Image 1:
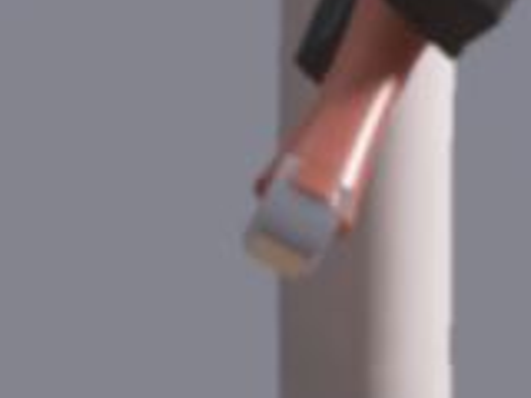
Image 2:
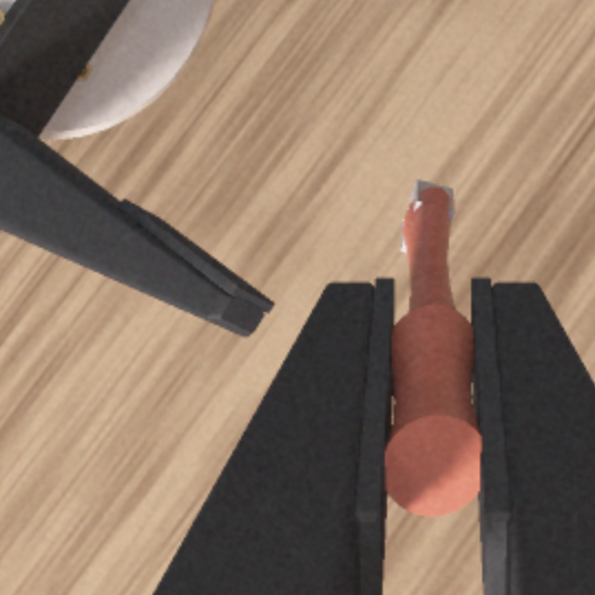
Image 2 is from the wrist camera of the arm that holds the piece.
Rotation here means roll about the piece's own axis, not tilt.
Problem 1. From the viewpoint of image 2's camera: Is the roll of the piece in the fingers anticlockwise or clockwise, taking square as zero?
clockwise

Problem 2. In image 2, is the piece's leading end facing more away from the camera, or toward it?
away
